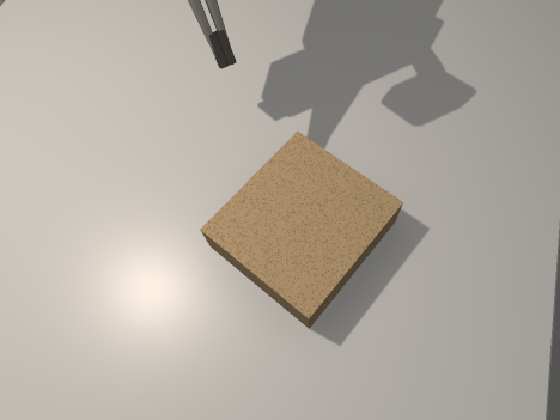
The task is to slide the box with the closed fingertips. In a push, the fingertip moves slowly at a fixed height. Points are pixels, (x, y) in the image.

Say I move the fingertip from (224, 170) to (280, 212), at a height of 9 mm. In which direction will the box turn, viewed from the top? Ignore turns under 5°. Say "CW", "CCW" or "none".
none
